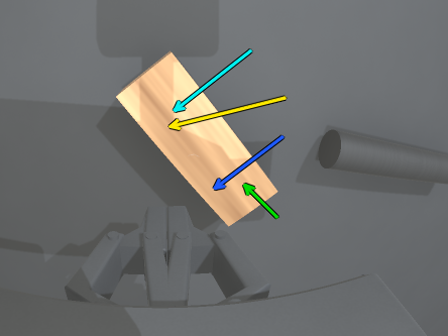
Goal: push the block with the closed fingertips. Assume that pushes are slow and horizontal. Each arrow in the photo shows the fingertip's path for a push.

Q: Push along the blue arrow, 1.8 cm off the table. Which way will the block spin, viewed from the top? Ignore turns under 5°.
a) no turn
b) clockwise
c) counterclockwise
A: b

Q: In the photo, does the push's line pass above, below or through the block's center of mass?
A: Below it

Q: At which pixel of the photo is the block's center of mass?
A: (201, 141)

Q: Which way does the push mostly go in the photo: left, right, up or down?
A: left

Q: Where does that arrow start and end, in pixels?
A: From (282, 137) to (215, 187)
